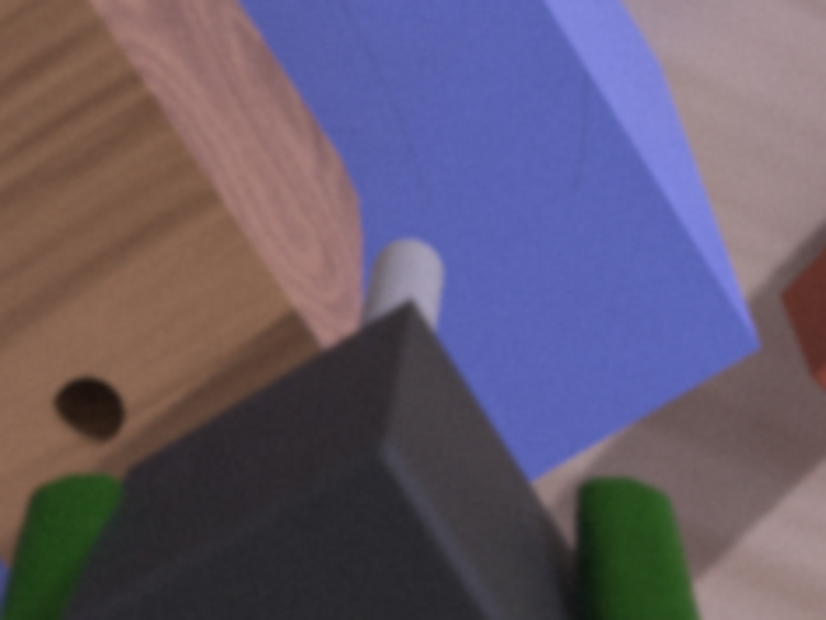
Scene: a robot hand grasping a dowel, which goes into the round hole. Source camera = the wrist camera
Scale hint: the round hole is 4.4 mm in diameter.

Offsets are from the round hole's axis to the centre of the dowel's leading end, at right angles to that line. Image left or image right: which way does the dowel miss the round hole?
Image right
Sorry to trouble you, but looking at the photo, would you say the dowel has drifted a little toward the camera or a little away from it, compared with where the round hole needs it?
toward
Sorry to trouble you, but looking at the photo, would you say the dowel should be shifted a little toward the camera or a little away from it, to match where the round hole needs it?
away
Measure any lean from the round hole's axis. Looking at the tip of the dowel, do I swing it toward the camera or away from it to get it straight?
Toward
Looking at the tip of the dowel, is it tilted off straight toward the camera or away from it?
Away
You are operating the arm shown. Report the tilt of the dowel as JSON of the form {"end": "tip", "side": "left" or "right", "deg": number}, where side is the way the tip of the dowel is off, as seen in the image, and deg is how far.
{"end": "tip", "side": "right", "deg": 4}
